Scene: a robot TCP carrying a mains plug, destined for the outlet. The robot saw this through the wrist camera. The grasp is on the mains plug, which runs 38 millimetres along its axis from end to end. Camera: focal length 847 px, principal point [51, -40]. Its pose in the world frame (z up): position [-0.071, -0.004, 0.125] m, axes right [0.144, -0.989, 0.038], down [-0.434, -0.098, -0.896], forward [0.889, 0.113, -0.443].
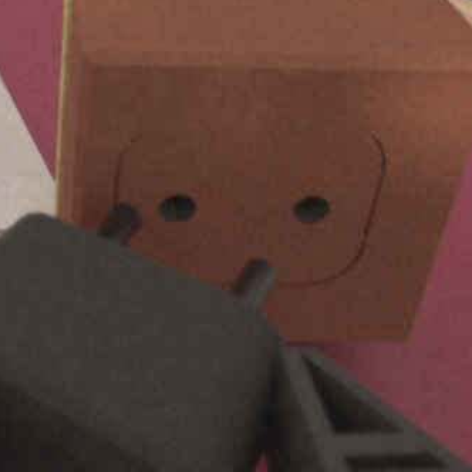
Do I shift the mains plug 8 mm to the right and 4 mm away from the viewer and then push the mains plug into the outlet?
No. Tilt the mains plug's back end 31 deg to the right and 16 deg away from the viewer, pivoting on its leading end. Twist it 2 deg clockwise, as seen from its back end. Then make that move, and slide it straight in.
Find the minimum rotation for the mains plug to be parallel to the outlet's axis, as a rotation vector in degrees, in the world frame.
[1, -3, 34]
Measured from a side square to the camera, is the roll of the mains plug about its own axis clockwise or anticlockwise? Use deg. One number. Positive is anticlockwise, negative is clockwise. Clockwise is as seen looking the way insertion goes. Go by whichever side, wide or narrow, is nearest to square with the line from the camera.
22
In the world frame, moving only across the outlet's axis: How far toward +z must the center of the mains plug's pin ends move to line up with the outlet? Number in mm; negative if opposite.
-1
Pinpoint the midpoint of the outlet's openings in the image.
[244, 209]
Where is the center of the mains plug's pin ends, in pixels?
[193, 241]
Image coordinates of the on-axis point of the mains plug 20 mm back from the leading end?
[121, 342]
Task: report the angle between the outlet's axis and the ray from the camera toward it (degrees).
45
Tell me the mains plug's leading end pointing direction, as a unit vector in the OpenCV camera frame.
[0.54, -0.31, 0.78]
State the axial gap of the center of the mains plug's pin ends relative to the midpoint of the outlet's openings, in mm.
7
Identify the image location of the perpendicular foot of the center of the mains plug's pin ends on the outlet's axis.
[257, 248]
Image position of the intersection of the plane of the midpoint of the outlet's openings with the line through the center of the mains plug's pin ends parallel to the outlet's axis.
[184, 202]
